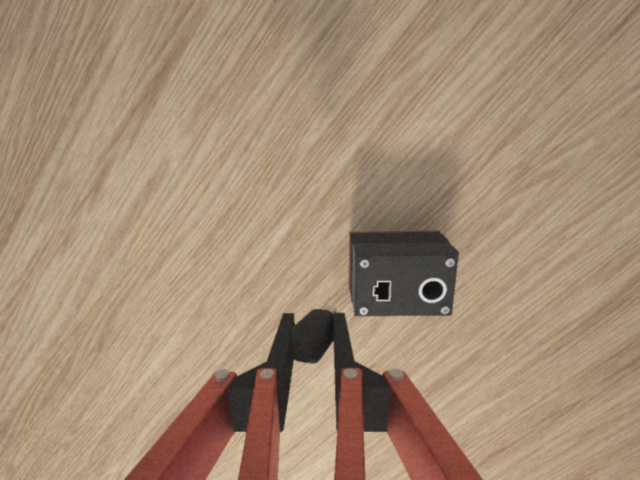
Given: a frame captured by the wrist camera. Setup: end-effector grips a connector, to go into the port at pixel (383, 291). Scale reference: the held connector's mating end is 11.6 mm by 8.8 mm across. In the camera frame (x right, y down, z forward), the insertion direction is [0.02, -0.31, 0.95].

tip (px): [330, 316]
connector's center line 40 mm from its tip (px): [303, 346]
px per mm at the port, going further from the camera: 1.5
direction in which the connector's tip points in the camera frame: [0.30, -0.10, 0.95]
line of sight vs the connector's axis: 24 deg
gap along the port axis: 29 mm
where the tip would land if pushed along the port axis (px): [329, 290]
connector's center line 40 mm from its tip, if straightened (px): [331, 367]
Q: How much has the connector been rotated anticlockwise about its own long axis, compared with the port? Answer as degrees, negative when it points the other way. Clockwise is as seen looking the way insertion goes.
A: 0
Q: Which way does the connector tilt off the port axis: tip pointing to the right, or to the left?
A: right
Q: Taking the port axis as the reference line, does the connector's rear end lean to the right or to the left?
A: left
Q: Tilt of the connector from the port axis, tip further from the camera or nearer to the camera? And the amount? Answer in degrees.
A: further, 15 deg
